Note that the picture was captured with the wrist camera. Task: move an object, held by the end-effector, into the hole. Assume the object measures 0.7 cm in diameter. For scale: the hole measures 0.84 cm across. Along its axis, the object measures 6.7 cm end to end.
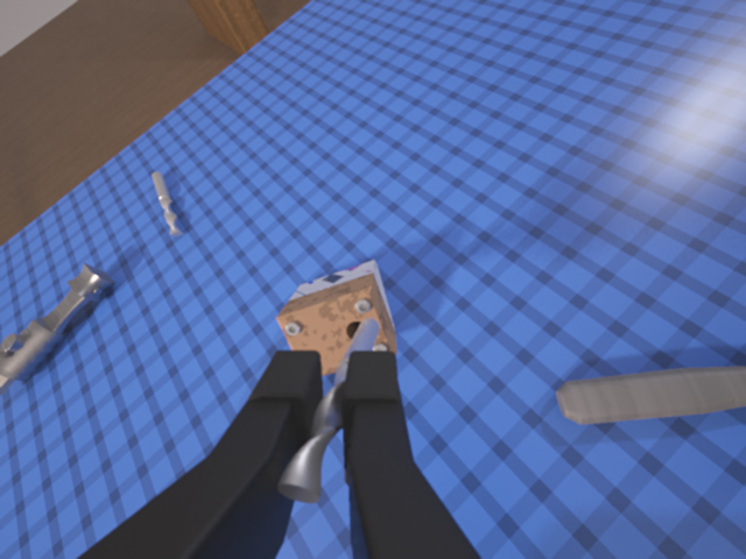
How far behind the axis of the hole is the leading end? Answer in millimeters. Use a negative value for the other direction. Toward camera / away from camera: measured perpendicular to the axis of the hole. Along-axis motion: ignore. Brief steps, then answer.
Leading end at [370, 326], hole at [356, 331]
Gap along the axis ≈ 7.4 mm
Pushed straight in, it lands at [370, 317]
Its miss has a component of 14.7 px toward the viewer
Scale that way ≈ 2.38 px/mm
Offset = 14.7 / 2.38 = 6.2 mm
=> -6.2

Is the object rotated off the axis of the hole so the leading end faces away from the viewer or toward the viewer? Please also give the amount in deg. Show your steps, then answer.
Leading end at [370, 326]
50 mm back along its center line: [329, 420]
If it were straight, that would be at [361, 434]
The difference has a component of 8.1 px toward the viewer
At about 3.88 px/mm, that's 8.1 / 3.88 = 2.1 mm
Its tail end leans asin(2.1 / 50) = 2° that way, so its leading end points away from the viewer
=> 2 degrees away

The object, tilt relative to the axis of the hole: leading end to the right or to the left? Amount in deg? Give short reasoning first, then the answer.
Leading end at [370, 326]
50 mm back along its center line: [329, 420]
If it were straight, that would be at [361, 434]
The difference has a component of 33.8 px to the left
At about 4.84 px/mm, that's 33.8 / 4.84 = 7.0 mm
Its tail end leans asin(7.0 / 50) = 8° that way, so its leading end points to the right
=> 8 degrees right

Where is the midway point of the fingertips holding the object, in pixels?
[337, 390]

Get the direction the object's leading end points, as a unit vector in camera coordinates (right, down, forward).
[0.17, -0.26, 0.95]

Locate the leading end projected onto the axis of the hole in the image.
[355, 340]
